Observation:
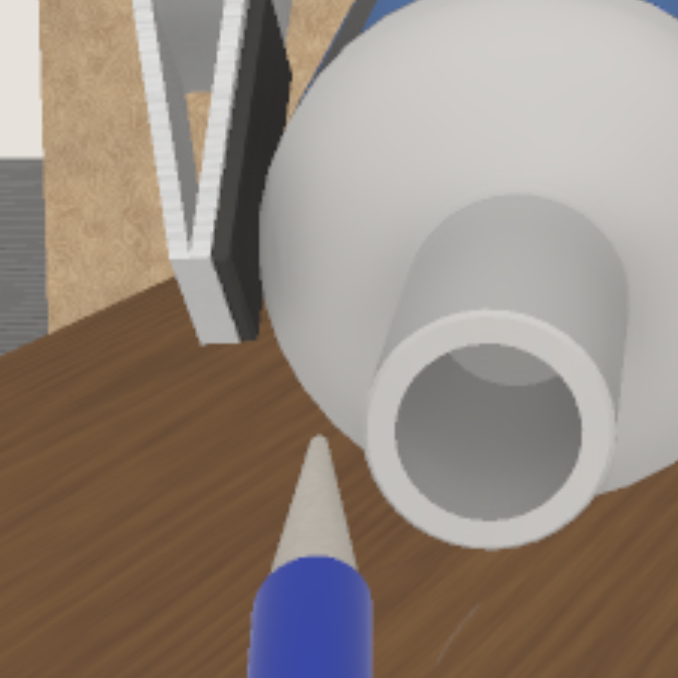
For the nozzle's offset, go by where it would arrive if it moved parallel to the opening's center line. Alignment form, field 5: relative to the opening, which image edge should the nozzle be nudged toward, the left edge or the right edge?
Right edge
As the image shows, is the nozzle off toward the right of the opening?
No
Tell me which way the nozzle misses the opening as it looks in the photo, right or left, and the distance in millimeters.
Left, 12 millimeters
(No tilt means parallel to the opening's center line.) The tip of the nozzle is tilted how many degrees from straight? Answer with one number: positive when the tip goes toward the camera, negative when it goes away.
-3.2°
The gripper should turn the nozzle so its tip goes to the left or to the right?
So the tip goes to the right.
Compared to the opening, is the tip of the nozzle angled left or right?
Left.
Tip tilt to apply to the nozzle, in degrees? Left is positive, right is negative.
-8.2°
